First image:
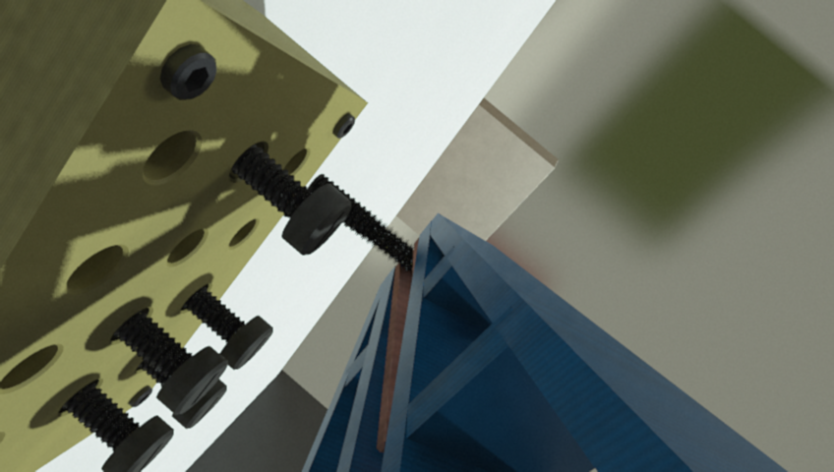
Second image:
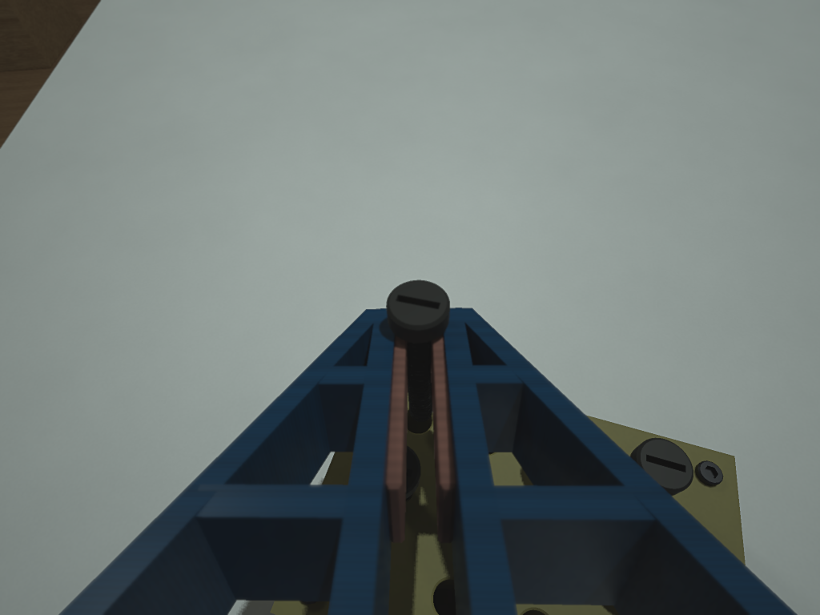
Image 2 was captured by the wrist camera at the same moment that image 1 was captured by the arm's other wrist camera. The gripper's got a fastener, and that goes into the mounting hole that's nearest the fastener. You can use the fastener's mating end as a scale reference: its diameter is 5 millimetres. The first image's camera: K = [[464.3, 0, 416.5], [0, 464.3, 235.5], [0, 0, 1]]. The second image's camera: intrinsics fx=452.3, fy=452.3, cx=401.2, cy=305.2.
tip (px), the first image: (313,184)
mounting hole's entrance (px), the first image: (295,164)
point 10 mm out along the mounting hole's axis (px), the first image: (341,203)
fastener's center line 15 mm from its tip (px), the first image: (386,240)
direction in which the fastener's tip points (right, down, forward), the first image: [-0.79, -0.61, 0.00]
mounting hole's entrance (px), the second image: (418,419)
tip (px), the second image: (421,411)
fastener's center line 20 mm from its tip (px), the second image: (419,363)
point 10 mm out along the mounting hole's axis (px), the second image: (418,400)
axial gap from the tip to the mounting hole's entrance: 4 mm
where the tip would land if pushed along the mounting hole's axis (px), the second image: (420,419)
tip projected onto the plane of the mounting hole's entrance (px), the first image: (293,167)
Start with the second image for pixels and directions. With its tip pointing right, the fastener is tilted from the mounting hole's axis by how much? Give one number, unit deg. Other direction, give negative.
1
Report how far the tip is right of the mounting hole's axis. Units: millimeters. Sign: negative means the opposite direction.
1
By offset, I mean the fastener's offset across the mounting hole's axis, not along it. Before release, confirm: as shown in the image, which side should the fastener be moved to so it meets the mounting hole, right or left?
Left
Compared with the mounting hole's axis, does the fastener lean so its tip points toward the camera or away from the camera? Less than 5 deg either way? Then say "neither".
neither
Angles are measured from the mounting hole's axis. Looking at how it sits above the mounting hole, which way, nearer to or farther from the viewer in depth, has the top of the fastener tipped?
Away from the viewer
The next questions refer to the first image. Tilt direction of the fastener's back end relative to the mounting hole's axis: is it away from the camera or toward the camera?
away
